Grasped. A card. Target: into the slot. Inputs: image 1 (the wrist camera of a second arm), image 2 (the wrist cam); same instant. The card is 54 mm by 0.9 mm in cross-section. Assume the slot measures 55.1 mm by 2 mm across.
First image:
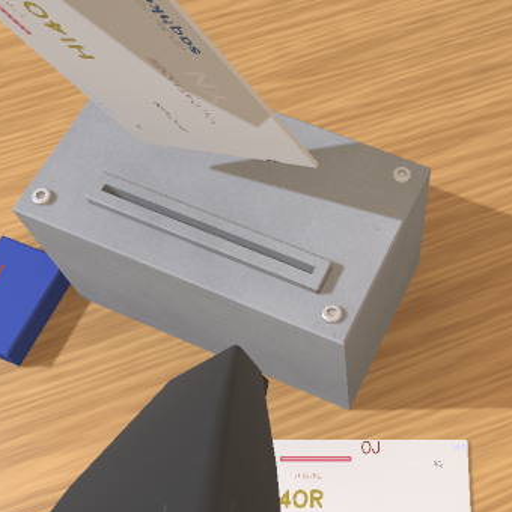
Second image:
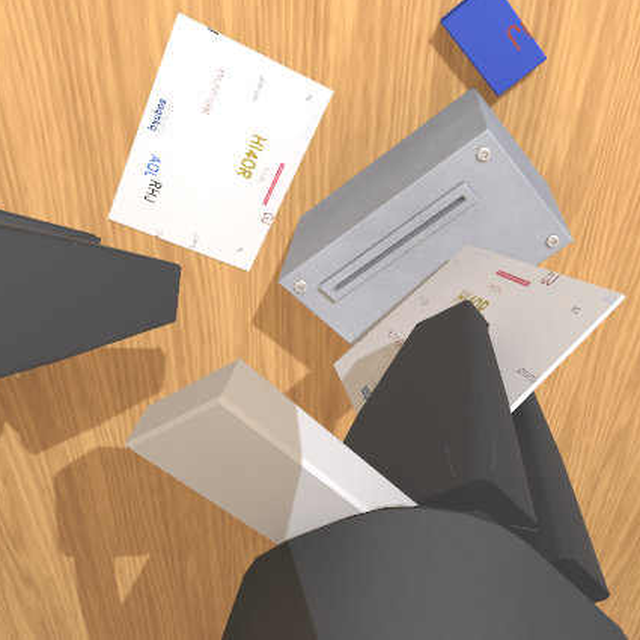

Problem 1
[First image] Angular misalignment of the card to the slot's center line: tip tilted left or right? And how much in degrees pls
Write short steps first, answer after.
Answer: Tip at [221, 152]
30 mm back along its center line: [117, 51]
If it were straight, that would be at [189, 44]
The difference has a component of 71.6 px left
At about 5.78 px/mm, that's 71.6 / 5.78 = 12.4 mm
Its rear end leans asin(12.4 / 30) = 24° that way, so its tip points right
Answer: right, 24°

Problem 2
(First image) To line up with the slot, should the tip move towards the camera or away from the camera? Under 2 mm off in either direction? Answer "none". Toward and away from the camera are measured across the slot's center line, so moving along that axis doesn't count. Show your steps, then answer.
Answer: The first image: tip at [221, 152], slot at [206, 227]
The second image: tip at [403, 303], slot at [397, 245]
Let g be the gap along the axis, d the offset away from the first image's camera, and s the offset to the right in the first image
s ≈ 8.4 mm
In the first image it looks 13.5 mm out along the axis: 0.55 g + 0.84 d - 0.04 s = 13.5
In the second image it looks 2.6 mm across the axis (right is positive): 1.0 d - 0.07 s = 2.6
Solving: g = 20.3 mm, d = 3.2 mm
Answer: towards

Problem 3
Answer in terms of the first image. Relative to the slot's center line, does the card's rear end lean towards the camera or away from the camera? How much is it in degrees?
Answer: away, 13°

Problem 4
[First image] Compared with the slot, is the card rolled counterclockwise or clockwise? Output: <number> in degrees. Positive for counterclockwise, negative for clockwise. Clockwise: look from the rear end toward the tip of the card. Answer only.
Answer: -3

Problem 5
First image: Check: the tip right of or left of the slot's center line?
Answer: right

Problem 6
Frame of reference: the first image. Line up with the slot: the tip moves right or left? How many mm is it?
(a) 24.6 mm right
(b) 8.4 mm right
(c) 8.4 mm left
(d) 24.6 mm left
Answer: c

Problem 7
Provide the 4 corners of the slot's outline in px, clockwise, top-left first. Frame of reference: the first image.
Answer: [106, 184], [314, 266], [310, 273], [102, 190]

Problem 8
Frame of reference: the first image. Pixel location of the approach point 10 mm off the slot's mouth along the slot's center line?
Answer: [196, 203]

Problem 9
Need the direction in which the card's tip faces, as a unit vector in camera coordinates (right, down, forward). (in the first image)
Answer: [0.46, 0.37, 0.81]

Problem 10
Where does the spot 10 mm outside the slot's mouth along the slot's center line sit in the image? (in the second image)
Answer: [396, 261]

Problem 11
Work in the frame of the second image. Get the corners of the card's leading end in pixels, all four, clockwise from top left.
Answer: [336, 360], [464, 247], [466, 249], [338, 362]

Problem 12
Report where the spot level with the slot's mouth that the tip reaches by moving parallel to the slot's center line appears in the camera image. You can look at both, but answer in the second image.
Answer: [404, 268]

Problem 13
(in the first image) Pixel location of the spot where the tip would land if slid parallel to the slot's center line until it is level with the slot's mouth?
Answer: [237, 205]

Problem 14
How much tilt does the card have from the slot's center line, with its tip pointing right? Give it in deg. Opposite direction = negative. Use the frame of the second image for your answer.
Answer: -14

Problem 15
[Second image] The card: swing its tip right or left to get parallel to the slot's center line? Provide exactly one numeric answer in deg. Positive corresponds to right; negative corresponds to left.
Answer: 14
